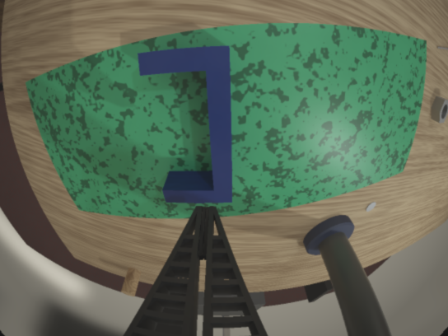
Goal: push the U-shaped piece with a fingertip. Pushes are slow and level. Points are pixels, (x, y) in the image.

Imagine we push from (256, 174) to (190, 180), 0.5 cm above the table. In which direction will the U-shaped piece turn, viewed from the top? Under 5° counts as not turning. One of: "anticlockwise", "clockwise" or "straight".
clockwise

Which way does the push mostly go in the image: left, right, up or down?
left
